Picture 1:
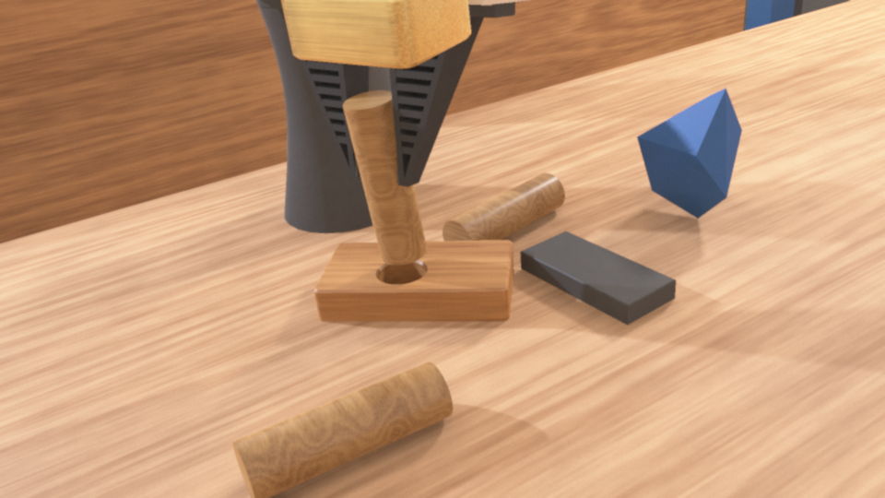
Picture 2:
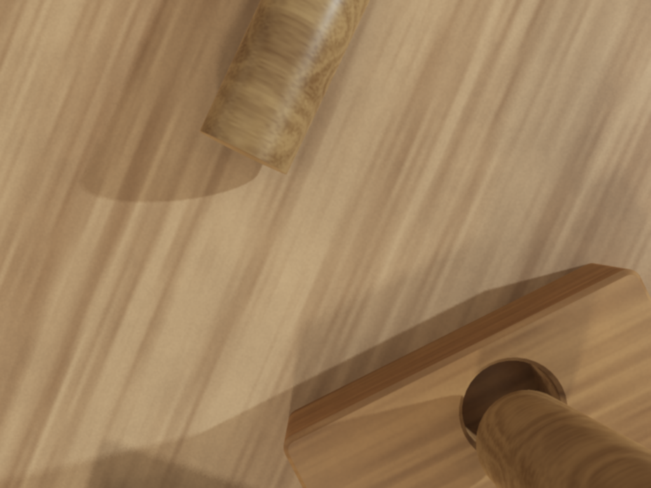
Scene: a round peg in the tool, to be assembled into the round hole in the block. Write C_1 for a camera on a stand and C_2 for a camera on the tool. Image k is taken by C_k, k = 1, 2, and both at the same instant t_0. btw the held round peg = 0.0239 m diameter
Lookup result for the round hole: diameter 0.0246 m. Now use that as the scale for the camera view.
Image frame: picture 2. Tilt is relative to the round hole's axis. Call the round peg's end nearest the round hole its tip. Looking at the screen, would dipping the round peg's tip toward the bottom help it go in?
No
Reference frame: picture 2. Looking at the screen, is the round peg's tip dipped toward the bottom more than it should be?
Yes
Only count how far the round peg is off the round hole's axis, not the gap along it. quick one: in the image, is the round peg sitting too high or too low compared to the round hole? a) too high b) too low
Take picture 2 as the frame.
b
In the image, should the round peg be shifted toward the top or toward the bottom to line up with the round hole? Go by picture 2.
Toward the top
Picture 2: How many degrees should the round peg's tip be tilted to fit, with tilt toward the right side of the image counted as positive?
3°
